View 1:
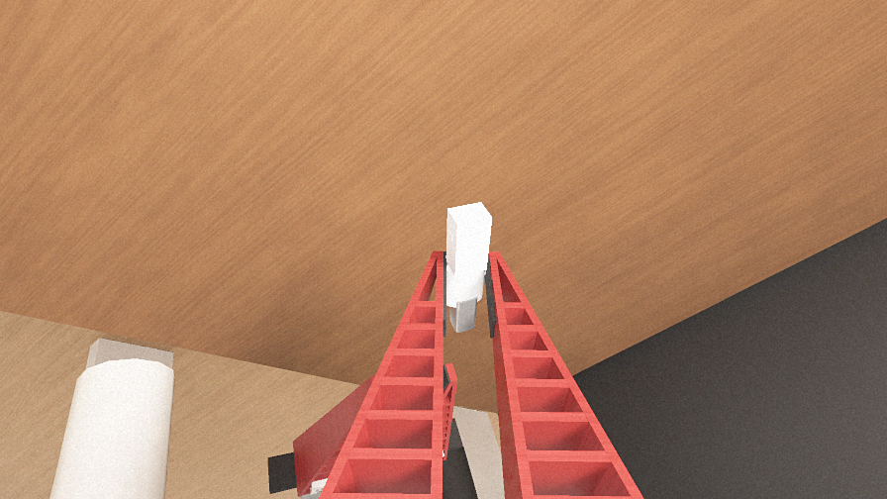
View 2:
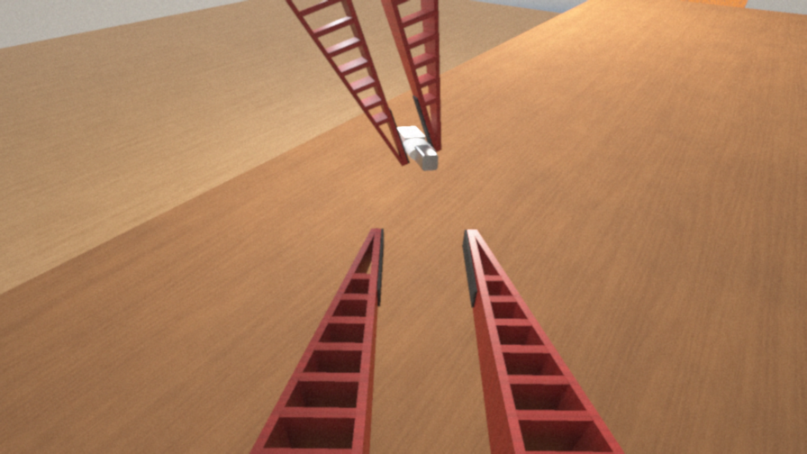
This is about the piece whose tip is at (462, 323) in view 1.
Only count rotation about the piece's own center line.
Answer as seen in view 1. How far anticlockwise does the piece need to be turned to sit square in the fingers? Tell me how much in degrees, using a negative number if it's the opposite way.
-20
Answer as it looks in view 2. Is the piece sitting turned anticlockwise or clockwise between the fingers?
Clockwise
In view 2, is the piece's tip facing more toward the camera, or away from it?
Toward
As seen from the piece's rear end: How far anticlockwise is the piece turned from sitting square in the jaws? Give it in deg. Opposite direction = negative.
+20
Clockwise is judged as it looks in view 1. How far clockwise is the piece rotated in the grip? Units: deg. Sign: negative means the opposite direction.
-20
